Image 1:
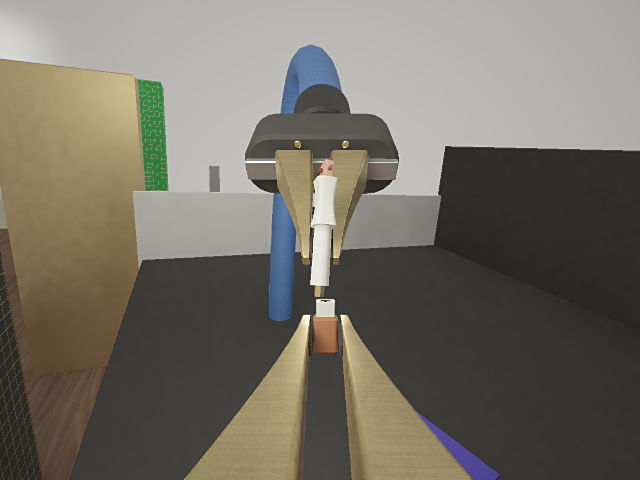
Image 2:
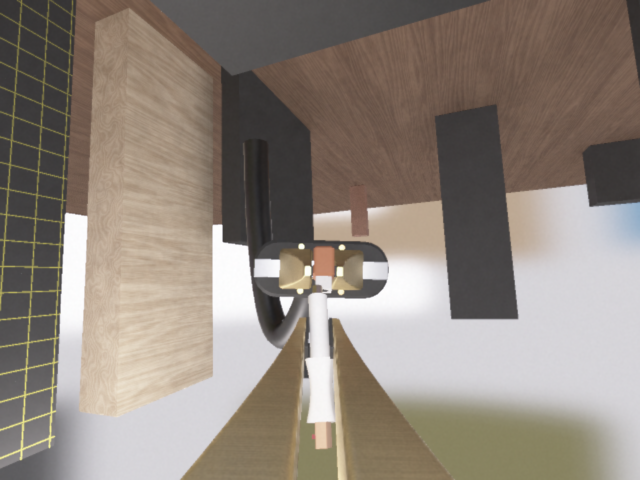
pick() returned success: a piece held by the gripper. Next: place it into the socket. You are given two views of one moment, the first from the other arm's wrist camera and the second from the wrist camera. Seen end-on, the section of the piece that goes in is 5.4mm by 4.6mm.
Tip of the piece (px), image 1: (318, 296)
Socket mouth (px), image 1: (325, 300)
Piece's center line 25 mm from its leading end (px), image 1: (321, 247)
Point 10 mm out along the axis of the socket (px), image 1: (325, 279)
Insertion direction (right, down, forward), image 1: [0.00, 1.00, -0.02]
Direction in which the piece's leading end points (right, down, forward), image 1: [-0.06, 0.99, -0.14]
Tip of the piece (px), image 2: (317, 286)
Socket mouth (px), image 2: (323, 290)
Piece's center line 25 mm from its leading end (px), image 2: (319, 335)
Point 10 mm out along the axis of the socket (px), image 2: (323, 309)
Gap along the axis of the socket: 0.000 m
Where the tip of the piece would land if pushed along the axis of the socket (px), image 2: (317, 285)
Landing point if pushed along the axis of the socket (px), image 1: (318, 297)
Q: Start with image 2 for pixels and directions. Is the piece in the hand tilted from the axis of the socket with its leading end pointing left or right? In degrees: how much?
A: 4 degrees left
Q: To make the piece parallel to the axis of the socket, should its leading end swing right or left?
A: Right
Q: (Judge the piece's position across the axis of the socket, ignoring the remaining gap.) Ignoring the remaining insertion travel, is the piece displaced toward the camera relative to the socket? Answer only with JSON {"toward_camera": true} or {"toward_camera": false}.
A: {"toward_camera": true}
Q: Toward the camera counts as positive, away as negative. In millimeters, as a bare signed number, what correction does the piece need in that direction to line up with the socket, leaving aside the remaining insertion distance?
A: -10
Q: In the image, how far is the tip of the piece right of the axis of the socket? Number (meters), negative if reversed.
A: -0.003
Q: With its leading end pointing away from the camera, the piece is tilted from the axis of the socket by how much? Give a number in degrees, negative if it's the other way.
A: +7
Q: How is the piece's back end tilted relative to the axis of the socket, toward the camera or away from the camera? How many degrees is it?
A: 7 degrees toward
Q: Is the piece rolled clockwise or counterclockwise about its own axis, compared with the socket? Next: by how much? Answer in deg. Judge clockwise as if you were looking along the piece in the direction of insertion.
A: Unclear from this view: somewhere between 1 degree clockwise and 44 degrees counterclockwise. I'd look again from closer, or from another side.
